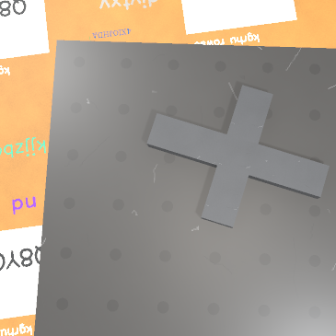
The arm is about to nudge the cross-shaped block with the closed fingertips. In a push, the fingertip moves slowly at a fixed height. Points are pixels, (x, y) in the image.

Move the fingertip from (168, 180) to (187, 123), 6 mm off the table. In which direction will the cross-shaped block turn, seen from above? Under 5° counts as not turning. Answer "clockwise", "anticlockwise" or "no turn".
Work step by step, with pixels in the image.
In the image, it goes mostly up.
The center of mass is at (237, 156).
The push's line passes left of the center of mass.
Pushing up, left of the center of mass, turns it clockwise.
Answer: clockwise
